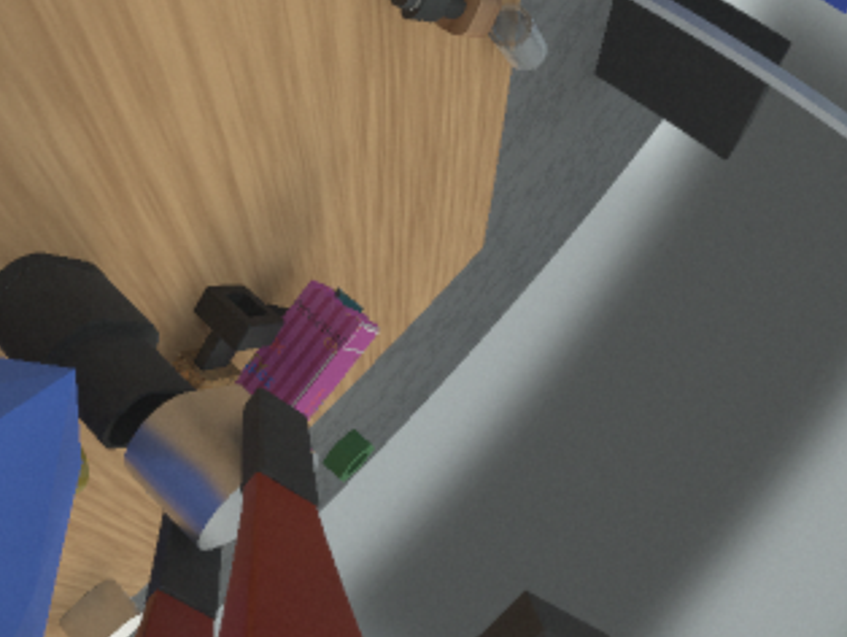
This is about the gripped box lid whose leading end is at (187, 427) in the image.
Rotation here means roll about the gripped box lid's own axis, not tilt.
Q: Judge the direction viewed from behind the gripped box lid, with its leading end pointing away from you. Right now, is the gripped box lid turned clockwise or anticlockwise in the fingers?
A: Anticlockwise
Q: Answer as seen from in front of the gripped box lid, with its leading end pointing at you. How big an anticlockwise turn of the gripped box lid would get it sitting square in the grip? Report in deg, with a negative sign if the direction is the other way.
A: 7
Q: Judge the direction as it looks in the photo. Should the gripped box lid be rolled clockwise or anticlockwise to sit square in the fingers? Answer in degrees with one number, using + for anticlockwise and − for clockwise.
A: -7
